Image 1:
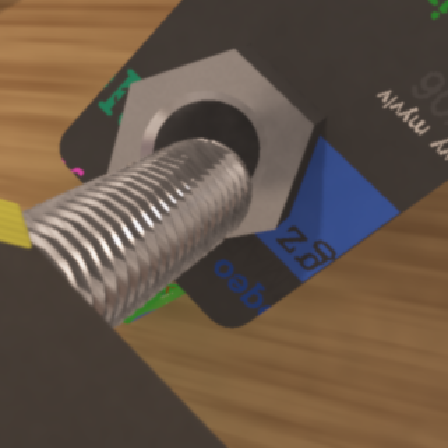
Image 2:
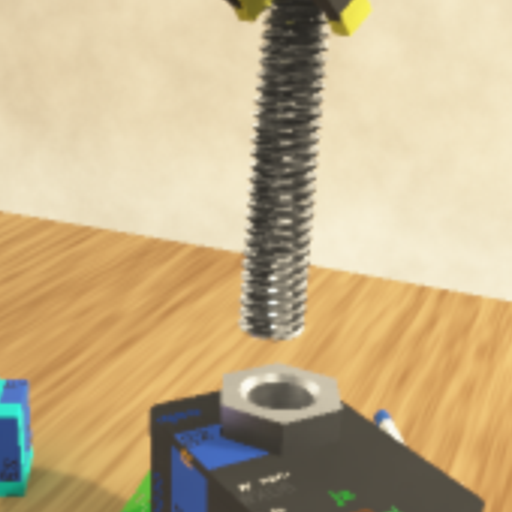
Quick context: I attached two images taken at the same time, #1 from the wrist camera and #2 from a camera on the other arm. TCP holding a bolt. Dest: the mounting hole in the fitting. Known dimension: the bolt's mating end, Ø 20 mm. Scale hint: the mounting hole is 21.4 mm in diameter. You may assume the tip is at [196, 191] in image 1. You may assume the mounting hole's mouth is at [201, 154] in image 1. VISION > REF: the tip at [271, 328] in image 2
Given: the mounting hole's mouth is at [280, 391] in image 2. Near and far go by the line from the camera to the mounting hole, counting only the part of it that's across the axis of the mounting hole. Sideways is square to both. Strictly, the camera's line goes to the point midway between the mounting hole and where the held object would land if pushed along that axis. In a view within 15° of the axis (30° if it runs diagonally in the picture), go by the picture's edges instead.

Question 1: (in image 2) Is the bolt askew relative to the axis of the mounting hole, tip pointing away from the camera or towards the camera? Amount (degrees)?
0°
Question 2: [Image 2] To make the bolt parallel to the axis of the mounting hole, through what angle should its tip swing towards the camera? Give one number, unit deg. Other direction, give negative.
0
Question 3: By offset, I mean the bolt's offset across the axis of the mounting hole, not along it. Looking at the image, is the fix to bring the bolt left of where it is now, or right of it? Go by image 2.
The fix is to bring it right.
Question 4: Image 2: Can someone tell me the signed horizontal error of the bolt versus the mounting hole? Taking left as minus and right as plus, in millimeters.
-4.1 mm
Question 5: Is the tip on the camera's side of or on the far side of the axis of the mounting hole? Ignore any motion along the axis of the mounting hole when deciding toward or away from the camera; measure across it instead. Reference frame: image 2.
Camera's side
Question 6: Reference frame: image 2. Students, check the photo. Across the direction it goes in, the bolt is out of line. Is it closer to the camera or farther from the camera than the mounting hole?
Closer
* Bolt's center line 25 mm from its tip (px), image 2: [276, 248]
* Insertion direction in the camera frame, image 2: [-0.12, 0.92, 0.37]
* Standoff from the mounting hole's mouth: 23.0 mm
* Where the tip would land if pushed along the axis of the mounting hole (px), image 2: [266, 398]
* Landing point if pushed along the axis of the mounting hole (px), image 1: [233, 168]
